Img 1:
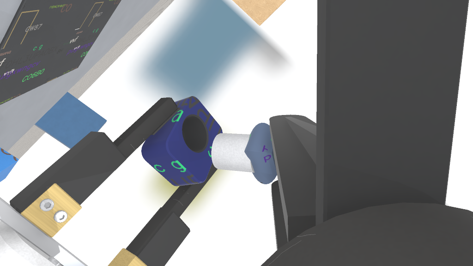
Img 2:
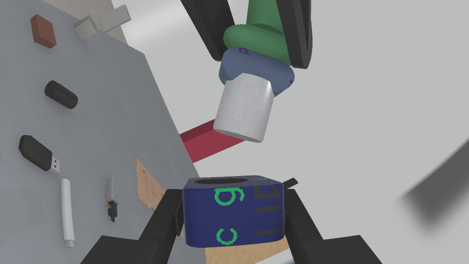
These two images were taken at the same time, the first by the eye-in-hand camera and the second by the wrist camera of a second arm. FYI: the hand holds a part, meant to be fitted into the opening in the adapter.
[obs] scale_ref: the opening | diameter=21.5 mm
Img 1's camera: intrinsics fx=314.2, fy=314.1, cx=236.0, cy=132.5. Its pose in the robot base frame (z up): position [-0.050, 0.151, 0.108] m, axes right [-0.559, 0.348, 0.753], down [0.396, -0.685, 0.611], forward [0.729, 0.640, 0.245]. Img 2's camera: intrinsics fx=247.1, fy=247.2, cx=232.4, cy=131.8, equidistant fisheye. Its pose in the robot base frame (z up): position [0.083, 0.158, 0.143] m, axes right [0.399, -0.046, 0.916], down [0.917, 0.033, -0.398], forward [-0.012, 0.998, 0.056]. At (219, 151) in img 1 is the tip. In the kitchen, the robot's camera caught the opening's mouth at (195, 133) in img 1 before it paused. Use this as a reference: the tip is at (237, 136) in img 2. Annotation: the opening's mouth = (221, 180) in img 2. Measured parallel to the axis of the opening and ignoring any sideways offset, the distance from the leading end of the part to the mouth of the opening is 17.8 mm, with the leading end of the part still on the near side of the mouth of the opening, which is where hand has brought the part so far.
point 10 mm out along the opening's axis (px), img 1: (209, 130)
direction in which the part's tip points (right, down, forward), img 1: [-0.93, -0.04, 0.37]
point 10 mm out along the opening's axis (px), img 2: (220, 157)
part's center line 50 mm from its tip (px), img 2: (268, 23)
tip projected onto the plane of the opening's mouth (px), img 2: (239, 183)
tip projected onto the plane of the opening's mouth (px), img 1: (194, 155)
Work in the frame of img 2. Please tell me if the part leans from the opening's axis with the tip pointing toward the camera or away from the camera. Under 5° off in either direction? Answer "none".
none
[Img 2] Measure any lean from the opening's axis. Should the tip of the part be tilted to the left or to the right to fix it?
The tip should be tilted to the right.
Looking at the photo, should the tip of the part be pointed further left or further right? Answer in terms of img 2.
It should be pointed further right.
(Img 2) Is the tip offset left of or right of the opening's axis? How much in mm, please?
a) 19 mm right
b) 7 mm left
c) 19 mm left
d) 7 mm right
d
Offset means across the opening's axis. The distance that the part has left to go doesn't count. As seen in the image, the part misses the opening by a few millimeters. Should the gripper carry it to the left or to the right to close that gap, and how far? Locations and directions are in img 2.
To the left, 7 mm
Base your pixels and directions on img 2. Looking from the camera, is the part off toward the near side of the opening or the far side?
Near side
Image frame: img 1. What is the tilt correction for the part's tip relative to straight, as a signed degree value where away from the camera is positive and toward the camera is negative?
+10.6°
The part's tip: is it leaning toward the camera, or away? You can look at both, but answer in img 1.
toward
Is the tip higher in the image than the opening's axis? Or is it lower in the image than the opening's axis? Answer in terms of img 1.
lower
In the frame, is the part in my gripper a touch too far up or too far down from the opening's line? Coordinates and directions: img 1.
down
